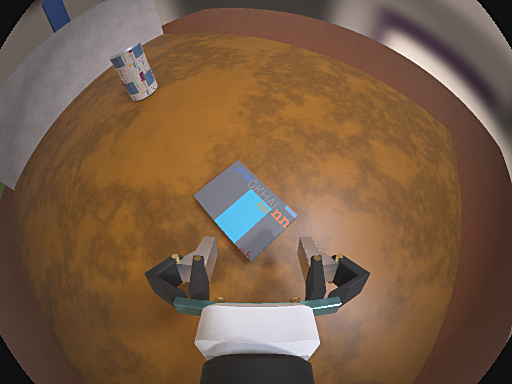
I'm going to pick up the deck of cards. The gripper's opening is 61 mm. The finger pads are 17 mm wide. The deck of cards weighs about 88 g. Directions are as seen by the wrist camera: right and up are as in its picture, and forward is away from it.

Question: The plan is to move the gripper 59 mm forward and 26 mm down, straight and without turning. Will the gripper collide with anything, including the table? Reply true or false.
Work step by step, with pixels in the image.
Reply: Path of the gripper's tip: (257, 246) to (257, 253)
Height above the table: 59 mm to -5 mm
After 55 mm, a finger hits the table at (286, 258).
Answer: true

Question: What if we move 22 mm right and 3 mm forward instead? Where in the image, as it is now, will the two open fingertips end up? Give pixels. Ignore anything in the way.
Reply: (246, 245) and (324, 243)

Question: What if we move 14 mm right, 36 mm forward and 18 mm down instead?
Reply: (239, 253) and (303, 252)
